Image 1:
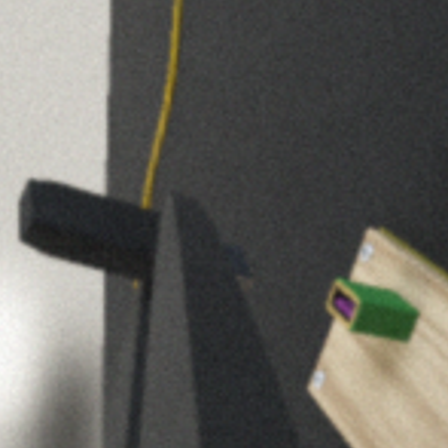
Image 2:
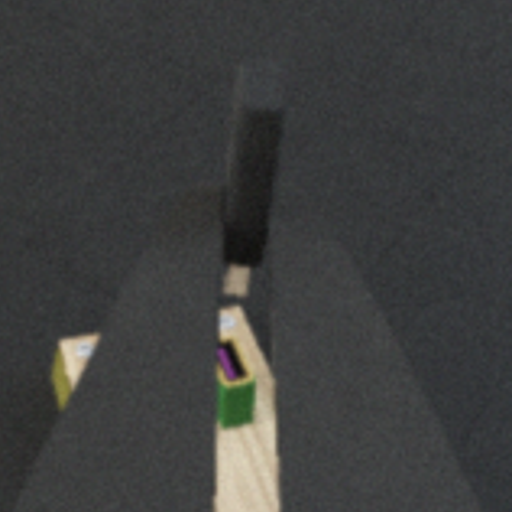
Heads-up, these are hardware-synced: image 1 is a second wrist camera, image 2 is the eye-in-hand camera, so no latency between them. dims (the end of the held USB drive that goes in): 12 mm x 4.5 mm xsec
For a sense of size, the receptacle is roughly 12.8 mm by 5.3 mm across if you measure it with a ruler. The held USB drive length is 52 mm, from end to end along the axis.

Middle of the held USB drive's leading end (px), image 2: [236, 274]
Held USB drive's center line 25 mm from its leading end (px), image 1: [143, 244]
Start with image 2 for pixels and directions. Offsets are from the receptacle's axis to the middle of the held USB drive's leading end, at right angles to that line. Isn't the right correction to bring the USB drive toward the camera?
Yes
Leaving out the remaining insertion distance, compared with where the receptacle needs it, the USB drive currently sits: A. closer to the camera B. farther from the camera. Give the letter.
B
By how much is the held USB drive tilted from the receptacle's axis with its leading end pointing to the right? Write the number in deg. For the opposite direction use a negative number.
-4
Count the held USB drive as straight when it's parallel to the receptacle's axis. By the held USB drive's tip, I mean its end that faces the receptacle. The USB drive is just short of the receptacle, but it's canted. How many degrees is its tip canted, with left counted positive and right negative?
+4°
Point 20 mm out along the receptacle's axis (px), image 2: [231, 300]
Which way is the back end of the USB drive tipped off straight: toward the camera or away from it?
The back end is tipped toward the camera.
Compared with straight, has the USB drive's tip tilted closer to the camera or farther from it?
Farther from the camera.
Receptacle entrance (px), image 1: [342, 304]
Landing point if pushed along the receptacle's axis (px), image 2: [234, 351]
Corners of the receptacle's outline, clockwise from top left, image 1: [336, 284], [357, 303], [349, 324], [329, 304]
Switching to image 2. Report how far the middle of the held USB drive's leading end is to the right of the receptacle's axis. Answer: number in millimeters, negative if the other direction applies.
+1.0
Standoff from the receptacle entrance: 25.4 mm
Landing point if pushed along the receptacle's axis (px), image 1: [341, 293]
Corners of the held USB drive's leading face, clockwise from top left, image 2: [226, 253], [246, 255], [246, 295], [225, 294]
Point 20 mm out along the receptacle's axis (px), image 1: [266, 287]
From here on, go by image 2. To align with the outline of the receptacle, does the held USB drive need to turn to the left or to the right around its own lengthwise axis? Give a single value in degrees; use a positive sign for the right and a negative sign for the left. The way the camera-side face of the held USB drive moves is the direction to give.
+18
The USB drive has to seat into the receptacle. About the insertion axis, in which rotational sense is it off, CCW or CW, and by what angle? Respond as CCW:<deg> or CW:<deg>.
CW:18
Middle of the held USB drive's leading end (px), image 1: [244, 271]
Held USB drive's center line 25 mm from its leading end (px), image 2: [247, 191]
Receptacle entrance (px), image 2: [229, 360]
